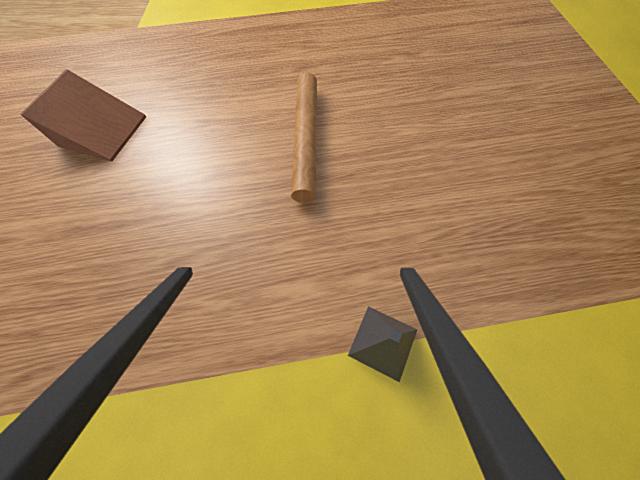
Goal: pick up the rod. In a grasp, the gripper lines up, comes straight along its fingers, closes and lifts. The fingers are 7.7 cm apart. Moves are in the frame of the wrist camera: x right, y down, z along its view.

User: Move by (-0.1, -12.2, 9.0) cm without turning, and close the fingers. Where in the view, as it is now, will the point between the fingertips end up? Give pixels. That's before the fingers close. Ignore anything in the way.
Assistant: (306, 77)

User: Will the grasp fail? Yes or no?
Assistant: Yes
